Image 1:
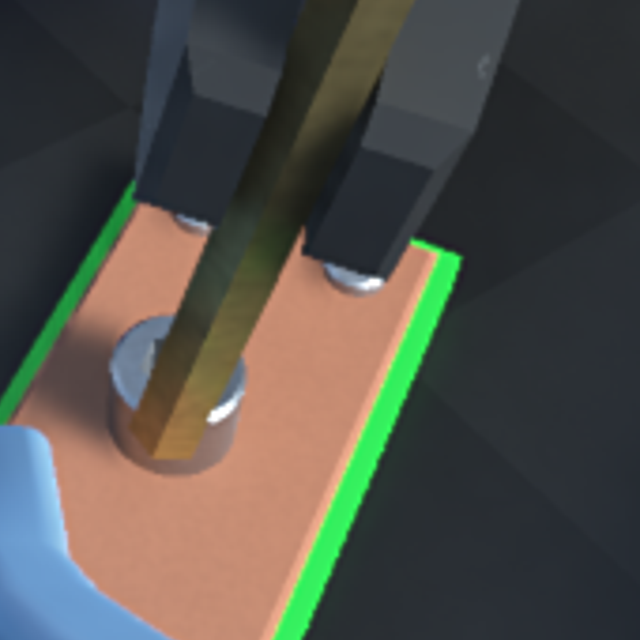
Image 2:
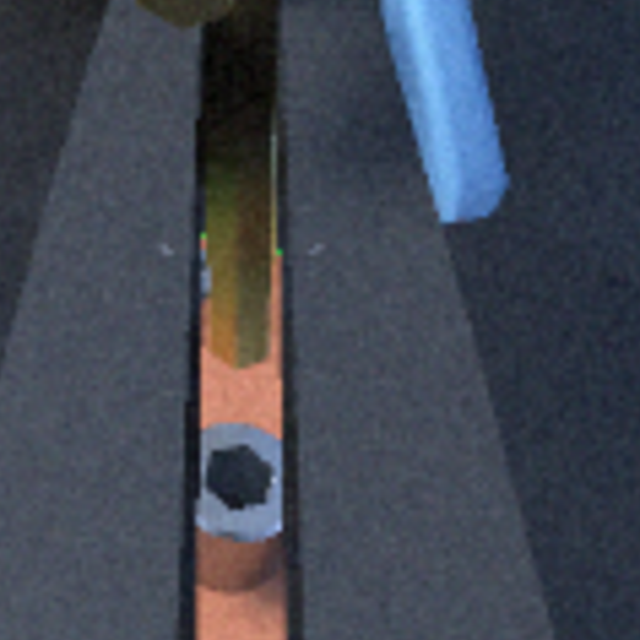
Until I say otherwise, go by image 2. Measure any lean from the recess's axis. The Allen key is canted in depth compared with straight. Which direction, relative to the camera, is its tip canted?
Away from the camera
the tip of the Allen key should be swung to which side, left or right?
left
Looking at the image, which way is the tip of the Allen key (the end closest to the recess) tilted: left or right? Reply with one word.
right
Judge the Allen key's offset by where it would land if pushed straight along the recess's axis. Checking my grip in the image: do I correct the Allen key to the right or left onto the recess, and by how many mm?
Right, 2.3 mm
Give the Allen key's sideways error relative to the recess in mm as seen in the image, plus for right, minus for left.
-2.3 mm
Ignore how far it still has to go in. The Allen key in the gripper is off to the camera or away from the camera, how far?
Away from the camera, 8.4 mm.
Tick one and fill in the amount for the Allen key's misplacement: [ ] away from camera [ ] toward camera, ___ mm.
Away from camera, 8.4 mm
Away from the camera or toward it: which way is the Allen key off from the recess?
away
